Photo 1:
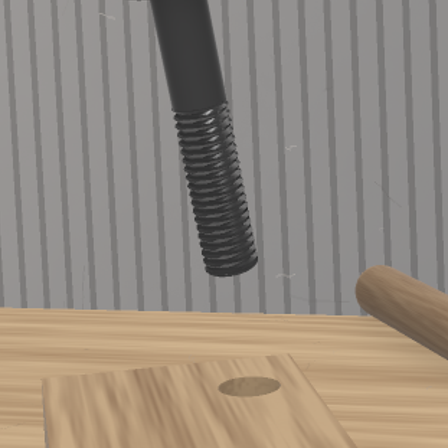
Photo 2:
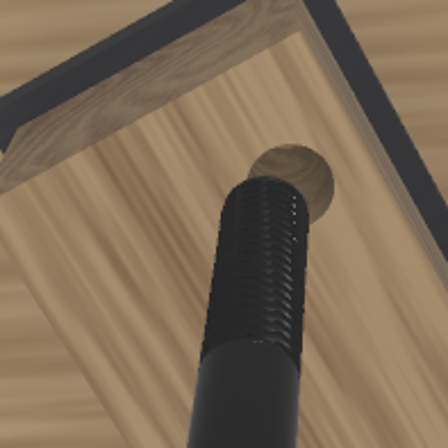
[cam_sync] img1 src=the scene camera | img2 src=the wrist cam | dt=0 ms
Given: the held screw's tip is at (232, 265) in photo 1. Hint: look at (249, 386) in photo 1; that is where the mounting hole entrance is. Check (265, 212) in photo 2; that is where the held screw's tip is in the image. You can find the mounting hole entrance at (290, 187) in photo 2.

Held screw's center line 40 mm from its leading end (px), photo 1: (189, 53)
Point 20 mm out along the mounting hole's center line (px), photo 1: (244, 275)
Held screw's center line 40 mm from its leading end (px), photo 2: (242, 443)
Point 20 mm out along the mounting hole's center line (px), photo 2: (297, 240)
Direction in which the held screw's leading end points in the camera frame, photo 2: [0.07, -0.48, 0.88]
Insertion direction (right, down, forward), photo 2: [0.00, -0.28, 0.96]
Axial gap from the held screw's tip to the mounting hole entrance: 2.08 cm
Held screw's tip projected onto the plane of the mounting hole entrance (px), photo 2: (262, 159)
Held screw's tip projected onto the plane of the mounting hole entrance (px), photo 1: (237, 379)
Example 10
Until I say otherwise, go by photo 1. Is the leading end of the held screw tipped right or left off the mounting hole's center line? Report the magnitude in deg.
Right, 8.1 deg
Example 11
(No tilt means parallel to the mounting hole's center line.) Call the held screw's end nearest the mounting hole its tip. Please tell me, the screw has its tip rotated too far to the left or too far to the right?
Too far to the right.
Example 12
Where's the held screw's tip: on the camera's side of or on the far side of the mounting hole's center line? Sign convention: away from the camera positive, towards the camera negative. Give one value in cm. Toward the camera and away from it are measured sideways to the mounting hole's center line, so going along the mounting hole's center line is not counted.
0.45
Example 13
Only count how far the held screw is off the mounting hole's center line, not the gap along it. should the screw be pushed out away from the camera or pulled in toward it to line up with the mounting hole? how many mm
pulled in toward the camera, 4.5 mm
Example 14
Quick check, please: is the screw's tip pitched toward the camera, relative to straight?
No
